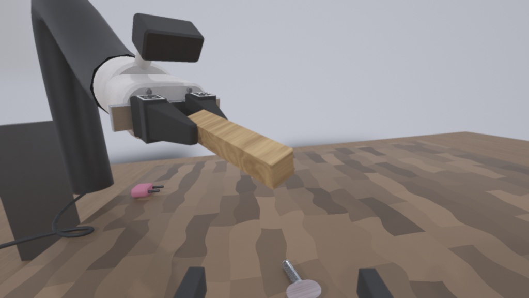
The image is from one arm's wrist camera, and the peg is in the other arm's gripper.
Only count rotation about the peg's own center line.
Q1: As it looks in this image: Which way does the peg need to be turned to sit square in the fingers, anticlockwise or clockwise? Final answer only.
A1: clockwise
